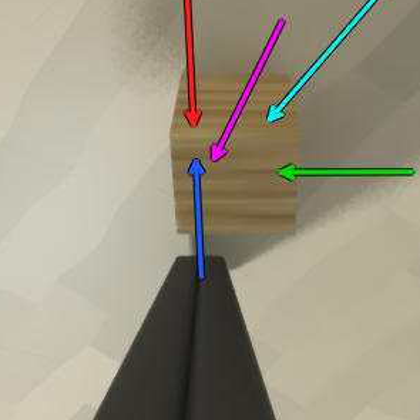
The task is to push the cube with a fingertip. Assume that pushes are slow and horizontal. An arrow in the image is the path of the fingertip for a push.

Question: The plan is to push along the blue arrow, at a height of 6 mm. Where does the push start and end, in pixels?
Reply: From (201, 276) to (195, 161)

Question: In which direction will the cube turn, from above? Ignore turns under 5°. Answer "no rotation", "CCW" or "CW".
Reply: CW
